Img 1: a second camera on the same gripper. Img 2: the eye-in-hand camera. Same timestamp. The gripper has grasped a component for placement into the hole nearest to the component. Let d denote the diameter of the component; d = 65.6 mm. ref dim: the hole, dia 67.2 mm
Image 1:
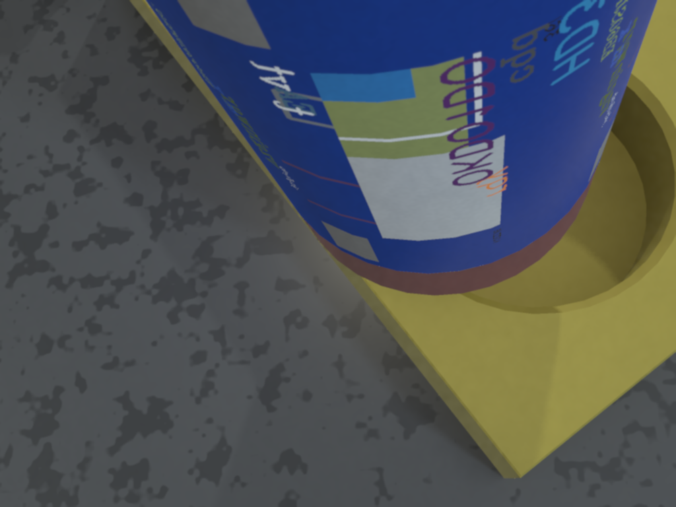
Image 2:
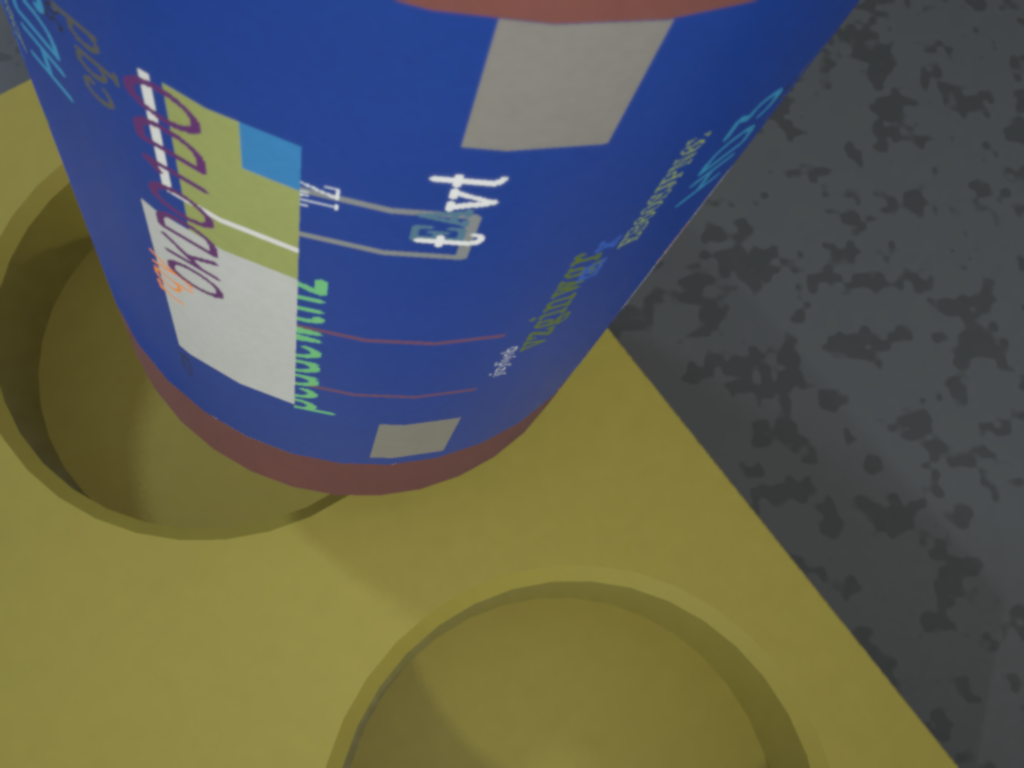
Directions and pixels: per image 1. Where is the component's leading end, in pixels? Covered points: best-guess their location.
(438, 154)
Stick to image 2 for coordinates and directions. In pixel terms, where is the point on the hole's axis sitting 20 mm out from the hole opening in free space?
(191, 250)
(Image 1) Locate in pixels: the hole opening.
(529, 166)
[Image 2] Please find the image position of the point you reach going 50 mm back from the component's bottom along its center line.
(393, 72)
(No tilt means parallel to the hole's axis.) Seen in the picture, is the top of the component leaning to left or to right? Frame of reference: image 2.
right
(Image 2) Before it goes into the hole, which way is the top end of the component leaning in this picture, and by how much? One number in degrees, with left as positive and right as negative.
-7°
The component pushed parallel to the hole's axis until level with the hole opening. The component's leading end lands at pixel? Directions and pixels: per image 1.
(435, 174)
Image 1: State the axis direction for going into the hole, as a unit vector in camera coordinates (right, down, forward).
[0.08, 0.31, 0.95]
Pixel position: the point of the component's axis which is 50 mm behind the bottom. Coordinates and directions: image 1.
(416, 16)
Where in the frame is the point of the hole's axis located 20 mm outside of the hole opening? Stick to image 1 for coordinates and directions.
(547, 124)
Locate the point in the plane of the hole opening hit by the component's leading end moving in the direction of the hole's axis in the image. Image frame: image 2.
(364, 305)
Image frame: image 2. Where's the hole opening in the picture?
(218, 308)
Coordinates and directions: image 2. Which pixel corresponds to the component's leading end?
(360, 277)
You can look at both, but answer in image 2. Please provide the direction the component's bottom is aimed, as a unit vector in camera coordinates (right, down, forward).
[-0.20, 0.32, 0.93]
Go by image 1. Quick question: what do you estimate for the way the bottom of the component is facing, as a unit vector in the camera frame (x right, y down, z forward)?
[0.20, 0.30, 0.93]
